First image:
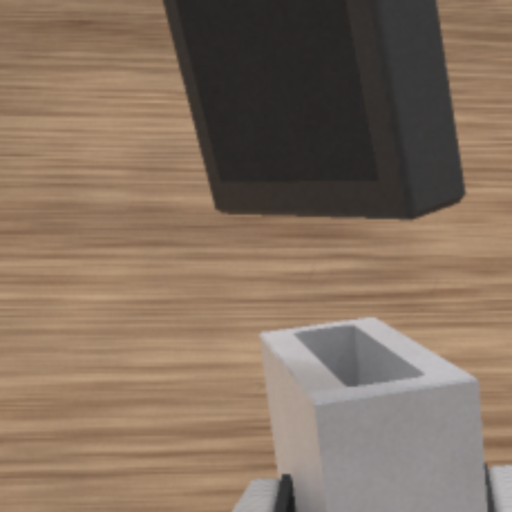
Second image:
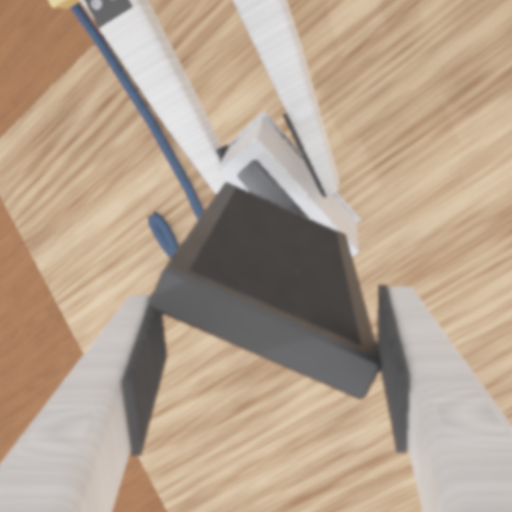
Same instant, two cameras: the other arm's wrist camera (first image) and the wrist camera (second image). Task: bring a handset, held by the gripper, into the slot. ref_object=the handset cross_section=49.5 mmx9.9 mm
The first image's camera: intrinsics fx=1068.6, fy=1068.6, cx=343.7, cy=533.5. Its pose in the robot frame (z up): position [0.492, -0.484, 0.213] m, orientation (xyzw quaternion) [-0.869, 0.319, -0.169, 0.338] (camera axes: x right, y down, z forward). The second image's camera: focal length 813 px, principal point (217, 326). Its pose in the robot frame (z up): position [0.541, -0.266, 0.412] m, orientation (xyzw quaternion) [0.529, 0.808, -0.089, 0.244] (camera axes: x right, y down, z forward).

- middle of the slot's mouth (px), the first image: (350, 351)
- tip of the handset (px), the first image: (328, 208)
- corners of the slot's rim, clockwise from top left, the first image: (291, 332), (352, 324), (428, 375), (346, 388)
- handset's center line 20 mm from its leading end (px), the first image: (296, 56)
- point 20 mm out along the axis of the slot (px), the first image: (335, 214)
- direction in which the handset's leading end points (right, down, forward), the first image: [0.20, 0.88, 0.43]
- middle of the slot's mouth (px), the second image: (288, 213)
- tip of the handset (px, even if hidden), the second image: (281, 219)
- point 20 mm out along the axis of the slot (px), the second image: (285, 229)
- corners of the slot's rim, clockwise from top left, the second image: (234, 175), (255, 157), (340, 250), (319, 267)
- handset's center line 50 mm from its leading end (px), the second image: (277, 247)
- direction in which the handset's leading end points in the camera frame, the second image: [0.10, -0.30, 0.95]
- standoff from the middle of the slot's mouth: 21.1 mm
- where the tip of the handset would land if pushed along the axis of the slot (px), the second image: (284, 202)
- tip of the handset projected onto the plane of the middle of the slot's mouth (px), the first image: (344, 357)
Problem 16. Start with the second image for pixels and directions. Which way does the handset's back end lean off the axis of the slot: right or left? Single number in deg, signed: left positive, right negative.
-0.4
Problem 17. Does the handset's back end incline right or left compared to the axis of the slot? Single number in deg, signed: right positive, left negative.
0.4
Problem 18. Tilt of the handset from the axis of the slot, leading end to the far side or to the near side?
far side
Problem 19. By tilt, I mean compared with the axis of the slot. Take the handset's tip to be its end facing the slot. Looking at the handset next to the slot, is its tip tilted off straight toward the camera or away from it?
Its tip is tilted off away from the camera.
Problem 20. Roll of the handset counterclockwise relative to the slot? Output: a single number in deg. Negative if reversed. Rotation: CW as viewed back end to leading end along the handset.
24.4
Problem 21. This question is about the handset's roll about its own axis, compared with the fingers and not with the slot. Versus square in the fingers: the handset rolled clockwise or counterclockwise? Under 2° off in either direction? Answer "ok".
clockwise
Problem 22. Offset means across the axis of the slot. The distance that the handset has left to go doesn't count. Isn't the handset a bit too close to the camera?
Yes
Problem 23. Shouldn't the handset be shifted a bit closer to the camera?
No
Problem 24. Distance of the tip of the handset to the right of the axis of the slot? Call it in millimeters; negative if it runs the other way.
-2.2
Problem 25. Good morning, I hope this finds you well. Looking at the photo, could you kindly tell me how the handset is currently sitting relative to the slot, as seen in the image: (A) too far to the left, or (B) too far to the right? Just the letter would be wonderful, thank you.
A
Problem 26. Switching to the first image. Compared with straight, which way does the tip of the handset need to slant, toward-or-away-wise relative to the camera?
Toward the camera
